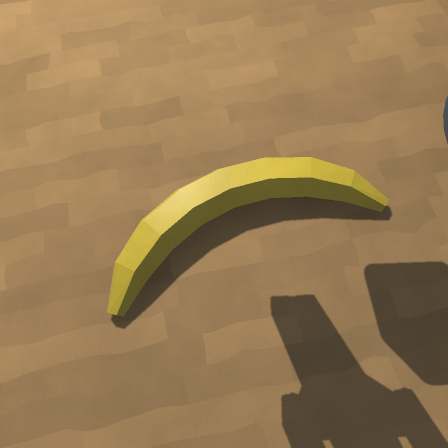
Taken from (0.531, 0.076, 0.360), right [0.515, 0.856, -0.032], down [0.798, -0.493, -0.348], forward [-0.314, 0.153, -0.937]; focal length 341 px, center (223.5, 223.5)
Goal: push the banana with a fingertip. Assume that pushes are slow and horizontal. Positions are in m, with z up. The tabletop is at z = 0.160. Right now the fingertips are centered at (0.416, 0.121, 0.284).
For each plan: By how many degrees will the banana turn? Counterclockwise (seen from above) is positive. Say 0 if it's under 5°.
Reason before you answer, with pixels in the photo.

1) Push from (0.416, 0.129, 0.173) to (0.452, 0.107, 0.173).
Center of mass: (233, 203)
Path: (212, 141) to (210, 202)
Looking along the push, its line passes 0.013 m right of the center of mass.
Pushing on the right turns it counterclockwise.
Answer: 12
